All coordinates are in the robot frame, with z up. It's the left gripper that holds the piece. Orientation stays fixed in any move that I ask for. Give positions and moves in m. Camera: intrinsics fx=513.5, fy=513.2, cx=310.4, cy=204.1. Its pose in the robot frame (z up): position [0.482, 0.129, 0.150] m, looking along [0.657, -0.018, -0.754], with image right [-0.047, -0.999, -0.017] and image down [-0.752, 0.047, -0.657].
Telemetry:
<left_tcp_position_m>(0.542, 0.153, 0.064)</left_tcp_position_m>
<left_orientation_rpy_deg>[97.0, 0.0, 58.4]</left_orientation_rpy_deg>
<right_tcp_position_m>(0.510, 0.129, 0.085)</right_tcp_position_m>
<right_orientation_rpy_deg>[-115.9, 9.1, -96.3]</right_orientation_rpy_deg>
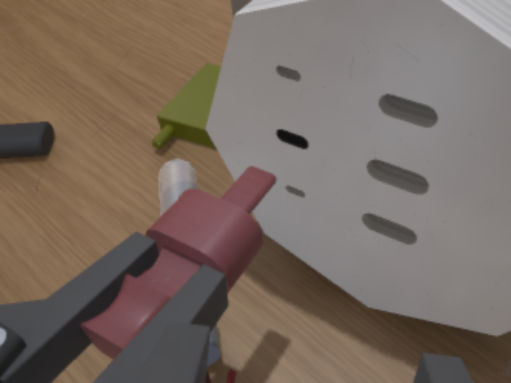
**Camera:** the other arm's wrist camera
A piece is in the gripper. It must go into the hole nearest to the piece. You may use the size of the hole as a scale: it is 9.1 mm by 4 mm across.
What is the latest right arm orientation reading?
[-115.9, 9.1, -96.3]
